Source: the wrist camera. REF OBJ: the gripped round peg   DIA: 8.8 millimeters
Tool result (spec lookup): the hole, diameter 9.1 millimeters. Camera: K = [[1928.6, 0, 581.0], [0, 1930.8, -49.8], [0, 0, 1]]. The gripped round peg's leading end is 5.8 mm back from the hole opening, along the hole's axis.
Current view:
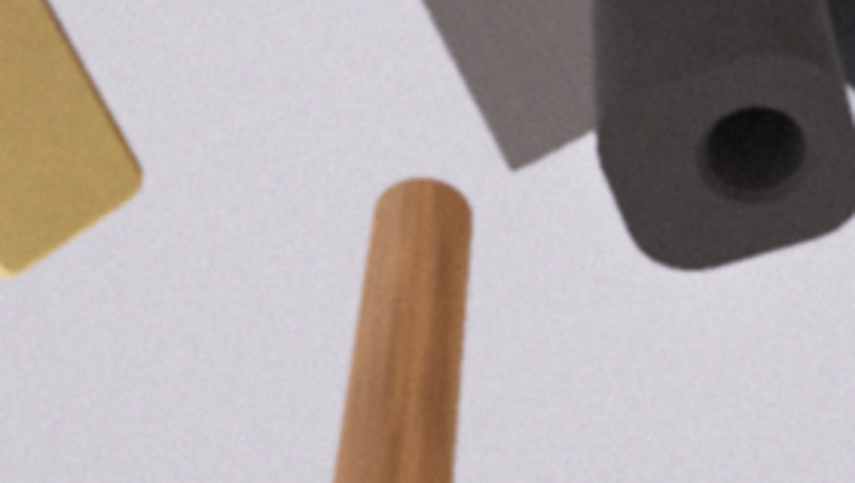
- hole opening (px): [756, 154]
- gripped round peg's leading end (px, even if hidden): [424, 210]
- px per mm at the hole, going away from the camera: 9.4
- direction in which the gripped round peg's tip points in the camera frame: [0.00, -0.48, 0.88]
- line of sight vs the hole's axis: 34°
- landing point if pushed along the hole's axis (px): [428, 172]
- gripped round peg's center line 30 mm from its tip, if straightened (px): [399, 450]
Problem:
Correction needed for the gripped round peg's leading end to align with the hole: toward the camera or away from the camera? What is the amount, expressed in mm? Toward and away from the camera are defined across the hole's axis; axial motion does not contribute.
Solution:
toward, 1.0 mm
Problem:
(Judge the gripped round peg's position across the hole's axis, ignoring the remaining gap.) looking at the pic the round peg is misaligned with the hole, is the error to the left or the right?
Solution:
to the left
